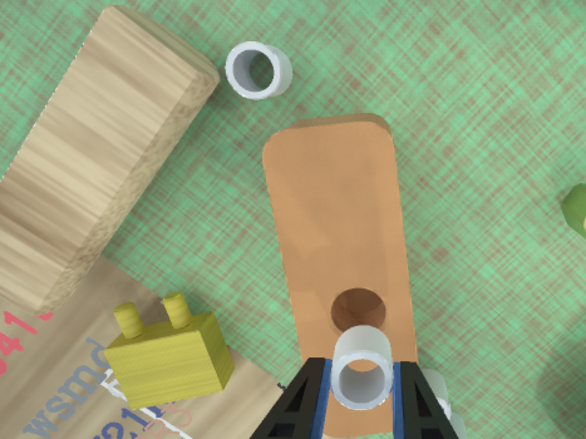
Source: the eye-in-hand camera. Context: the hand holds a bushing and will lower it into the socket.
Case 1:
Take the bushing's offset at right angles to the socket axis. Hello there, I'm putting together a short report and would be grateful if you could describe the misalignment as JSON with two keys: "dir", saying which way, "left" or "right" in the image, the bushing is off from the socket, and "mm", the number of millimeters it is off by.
{"dir": "right", "mm": 2}
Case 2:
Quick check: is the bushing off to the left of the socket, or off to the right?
It's off to the right.
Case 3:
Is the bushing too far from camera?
Yes
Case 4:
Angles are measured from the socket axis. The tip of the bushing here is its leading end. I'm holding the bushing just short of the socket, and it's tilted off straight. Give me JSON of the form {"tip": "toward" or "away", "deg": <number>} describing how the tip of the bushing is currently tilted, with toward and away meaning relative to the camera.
{"tip": "away", "deg": 10}
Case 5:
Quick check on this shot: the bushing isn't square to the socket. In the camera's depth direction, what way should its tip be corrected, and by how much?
Toward the camera, 10°
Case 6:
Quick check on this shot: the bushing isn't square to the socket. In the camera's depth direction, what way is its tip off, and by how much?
Away from the camera, 10°
